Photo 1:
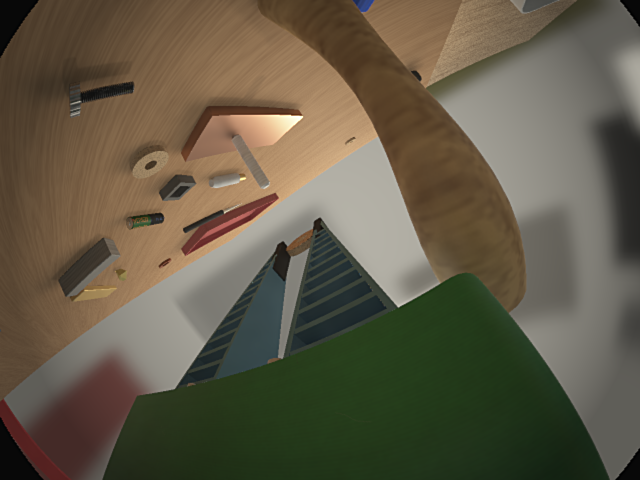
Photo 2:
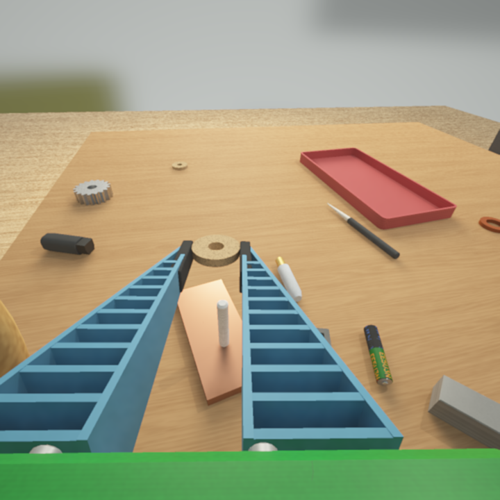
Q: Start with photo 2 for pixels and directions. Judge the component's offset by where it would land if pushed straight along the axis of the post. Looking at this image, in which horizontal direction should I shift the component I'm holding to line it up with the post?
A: To the right.

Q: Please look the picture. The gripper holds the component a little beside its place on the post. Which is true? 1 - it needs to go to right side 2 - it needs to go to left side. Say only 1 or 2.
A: 1

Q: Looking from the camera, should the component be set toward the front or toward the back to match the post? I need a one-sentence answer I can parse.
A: It should be set toward the back.

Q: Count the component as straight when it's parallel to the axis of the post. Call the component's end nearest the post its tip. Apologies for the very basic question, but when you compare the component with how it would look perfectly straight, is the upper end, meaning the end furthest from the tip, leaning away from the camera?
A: Yes

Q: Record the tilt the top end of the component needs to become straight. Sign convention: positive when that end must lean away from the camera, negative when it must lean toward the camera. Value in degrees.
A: -7°
